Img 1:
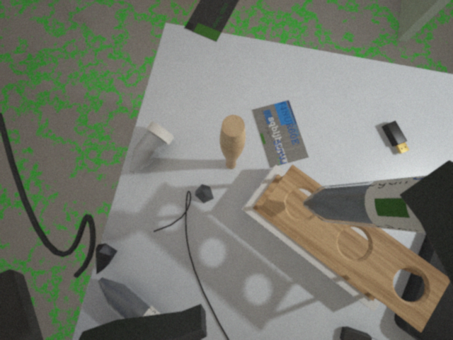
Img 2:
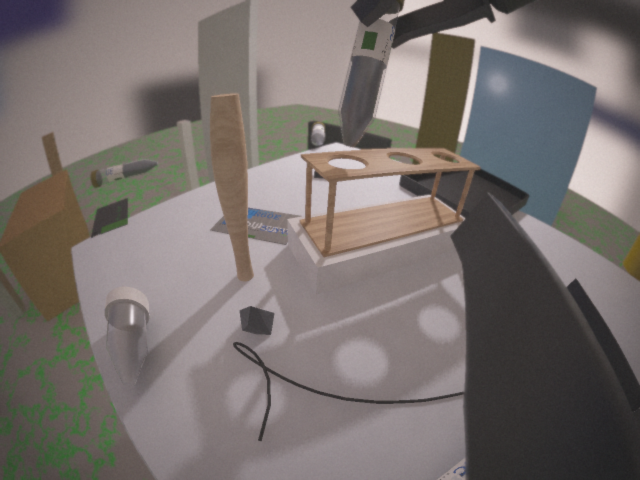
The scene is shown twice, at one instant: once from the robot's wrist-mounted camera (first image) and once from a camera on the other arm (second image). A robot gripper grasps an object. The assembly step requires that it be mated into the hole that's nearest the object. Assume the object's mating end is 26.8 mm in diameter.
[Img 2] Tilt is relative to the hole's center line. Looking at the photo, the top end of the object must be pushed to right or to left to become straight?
left
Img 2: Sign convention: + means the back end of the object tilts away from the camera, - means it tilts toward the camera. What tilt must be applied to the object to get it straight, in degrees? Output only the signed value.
-17
